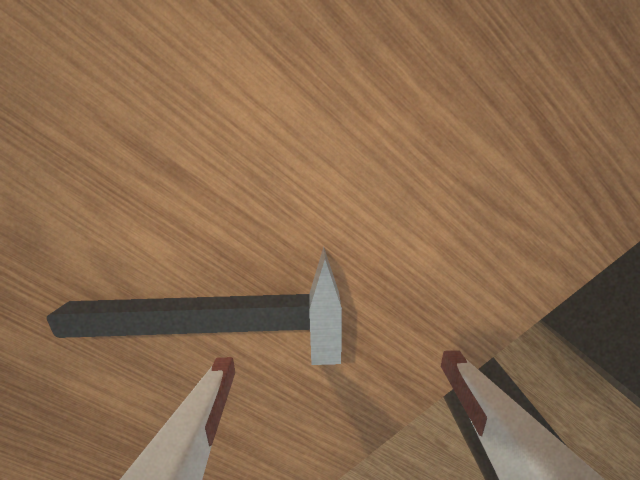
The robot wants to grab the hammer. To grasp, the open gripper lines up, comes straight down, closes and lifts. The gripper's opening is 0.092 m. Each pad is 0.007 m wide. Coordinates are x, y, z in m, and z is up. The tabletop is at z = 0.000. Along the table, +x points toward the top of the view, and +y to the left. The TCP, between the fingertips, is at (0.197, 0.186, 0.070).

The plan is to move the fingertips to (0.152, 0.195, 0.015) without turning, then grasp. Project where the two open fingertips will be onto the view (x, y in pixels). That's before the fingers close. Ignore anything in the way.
(249, 355) and (384, 351)

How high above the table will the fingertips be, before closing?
0.015 m

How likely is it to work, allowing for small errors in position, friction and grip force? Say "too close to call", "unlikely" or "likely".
likely

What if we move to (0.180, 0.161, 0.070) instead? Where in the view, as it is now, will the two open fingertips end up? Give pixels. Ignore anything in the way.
(292, 393) and (487, 386)

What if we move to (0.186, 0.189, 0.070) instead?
(229, 385) and (429, 379)

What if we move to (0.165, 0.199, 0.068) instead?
(214, 416) and (402, 409)
